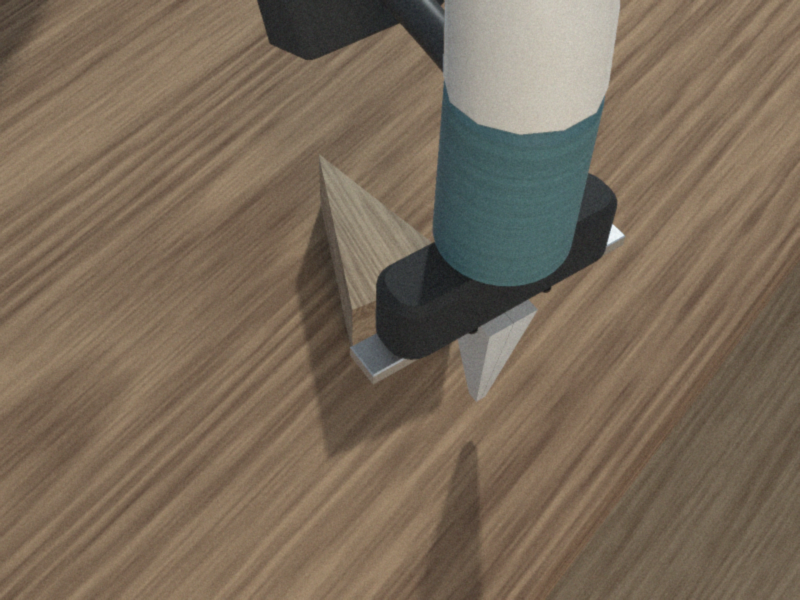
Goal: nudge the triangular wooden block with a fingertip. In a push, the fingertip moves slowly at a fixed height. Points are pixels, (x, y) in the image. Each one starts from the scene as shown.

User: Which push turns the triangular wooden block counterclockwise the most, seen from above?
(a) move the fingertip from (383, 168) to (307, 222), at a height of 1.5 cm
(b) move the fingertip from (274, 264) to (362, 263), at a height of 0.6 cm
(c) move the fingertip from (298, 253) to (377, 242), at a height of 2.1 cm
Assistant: (a)

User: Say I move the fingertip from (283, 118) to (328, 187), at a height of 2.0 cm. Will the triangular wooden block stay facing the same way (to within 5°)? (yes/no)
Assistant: yes
